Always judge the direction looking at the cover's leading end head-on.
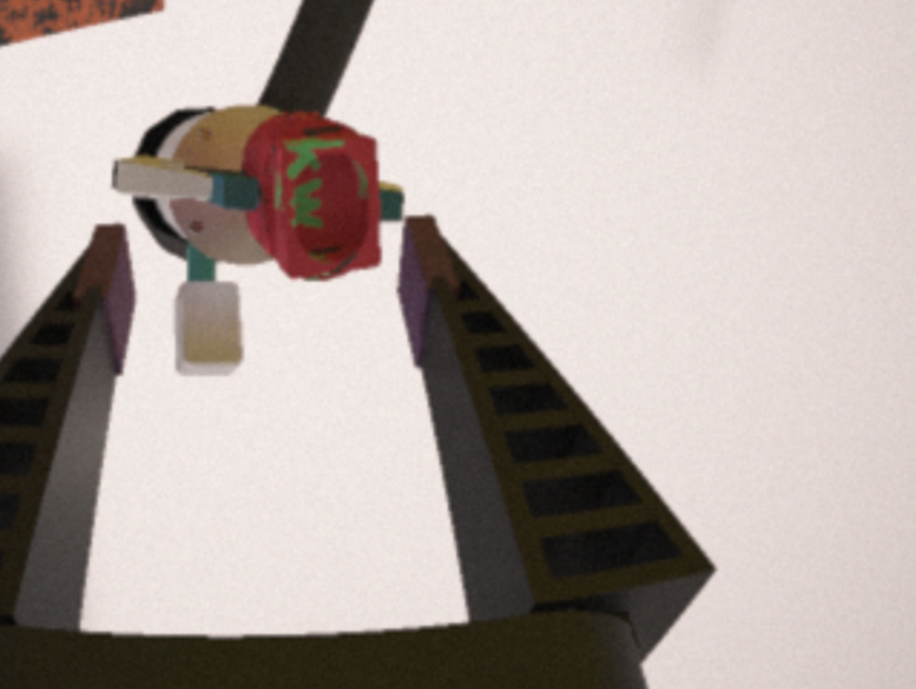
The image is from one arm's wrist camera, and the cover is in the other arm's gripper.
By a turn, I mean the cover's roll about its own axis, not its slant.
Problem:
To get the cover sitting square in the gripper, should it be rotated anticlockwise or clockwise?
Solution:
Clockwise

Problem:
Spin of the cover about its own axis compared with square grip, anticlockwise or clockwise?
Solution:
Anticlockwise
